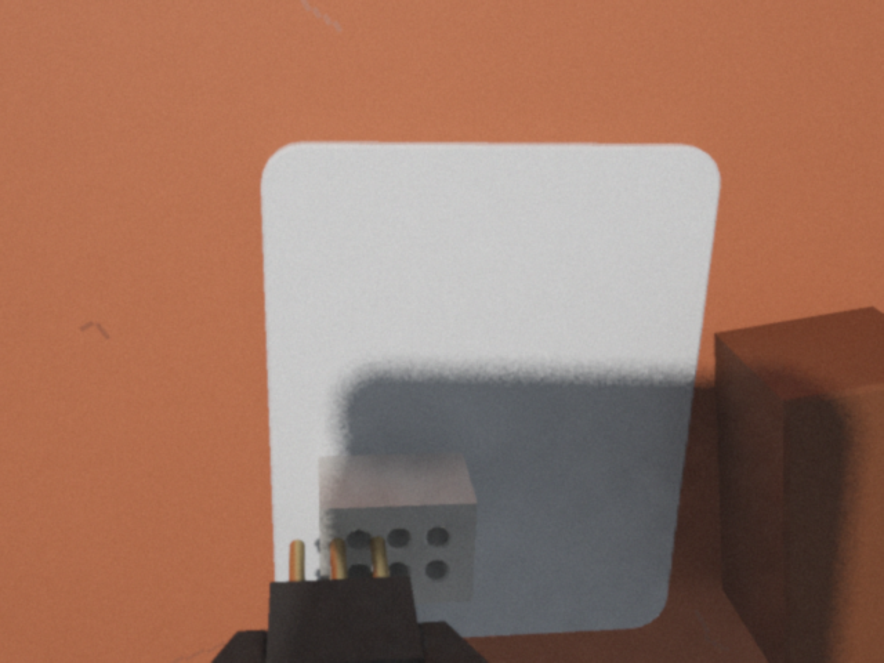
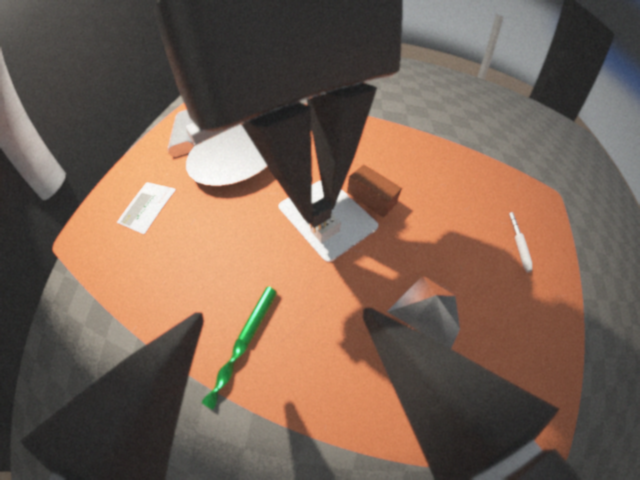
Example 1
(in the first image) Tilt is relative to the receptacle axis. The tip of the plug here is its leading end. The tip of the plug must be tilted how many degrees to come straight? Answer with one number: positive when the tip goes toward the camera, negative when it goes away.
-2°
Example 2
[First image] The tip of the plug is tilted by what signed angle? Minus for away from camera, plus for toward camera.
+2°
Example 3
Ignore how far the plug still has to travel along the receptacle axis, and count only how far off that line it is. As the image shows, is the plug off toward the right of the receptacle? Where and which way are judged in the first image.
No
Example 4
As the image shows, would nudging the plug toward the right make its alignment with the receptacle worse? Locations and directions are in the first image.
No
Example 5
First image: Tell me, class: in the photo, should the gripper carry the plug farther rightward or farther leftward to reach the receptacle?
It should carry it farther rightward.
